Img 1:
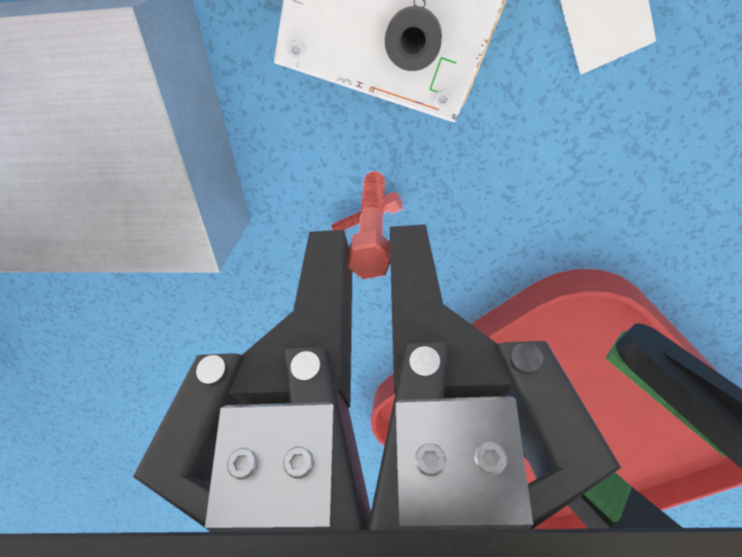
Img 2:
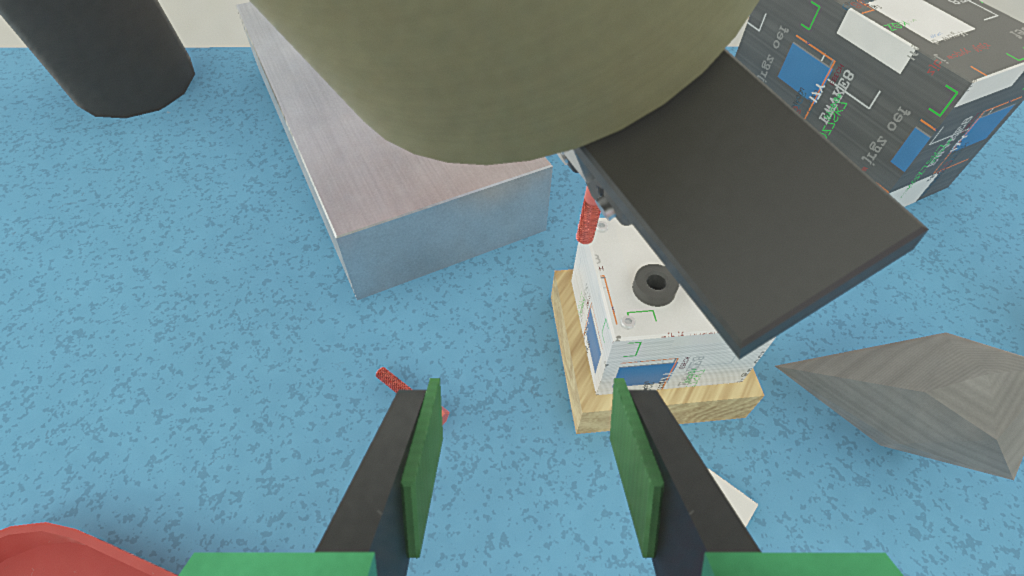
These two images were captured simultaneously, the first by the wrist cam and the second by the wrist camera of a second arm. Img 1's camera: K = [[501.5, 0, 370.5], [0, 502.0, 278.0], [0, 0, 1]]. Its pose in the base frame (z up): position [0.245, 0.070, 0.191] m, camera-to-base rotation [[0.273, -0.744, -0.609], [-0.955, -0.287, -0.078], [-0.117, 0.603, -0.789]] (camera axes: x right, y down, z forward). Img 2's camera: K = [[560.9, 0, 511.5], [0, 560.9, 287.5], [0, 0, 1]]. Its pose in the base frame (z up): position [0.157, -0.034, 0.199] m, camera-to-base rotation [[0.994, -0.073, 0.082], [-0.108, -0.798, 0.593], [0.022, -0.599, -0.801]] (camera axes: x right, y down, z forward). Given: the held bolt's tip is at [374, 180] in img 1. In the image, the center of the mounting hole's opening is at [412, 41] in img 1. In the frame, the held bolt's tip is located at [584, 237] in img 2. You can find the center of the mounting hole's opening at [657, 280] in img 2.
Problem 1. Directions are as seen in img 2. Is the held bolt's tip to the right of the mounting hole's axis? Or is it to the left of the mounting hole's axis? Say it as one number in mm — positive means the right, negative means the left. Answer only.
-23.5

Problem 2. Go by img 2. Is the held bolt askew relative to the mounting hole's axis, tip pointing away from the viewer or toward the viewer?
Away

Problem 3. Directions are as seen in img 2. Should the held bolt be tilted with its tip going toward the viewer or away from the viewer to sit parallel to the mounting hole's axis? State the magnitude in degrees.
Toward, 4.3°

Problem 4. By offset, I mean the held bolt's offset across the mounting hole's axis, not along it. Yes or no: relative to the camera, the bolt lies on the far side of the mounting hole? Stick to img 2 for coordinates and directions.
No

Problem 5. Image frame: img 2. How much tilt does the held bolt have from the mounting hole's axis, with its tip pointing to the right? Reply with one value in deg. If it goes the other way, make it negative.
-2.0

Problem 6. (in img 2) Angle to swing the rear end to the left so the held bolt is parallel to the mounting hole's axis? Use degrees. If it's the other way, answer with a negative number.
2.0
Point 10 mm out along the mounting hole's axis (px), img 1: [410, 51]
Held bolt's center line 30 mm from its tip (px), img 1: [369, 255]
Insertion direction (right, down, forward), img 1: [0.12, -0.60, 0.79]
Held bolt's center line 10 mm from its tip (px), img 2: [590, 214]
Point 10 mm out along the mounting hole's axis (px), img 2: [664, 260]
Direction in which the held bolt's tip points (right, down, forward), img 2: [-0.03, 0.53, 0.85]
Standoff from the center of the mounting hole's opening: 23.4 mm
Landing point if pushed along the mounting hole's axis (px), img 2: [575, 288]
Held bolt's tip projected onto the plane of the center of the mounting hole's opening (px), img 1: [384, 141]

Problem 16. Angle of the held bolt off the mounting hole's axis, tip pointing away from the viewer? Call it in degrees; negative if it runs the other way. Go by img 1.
-0.3
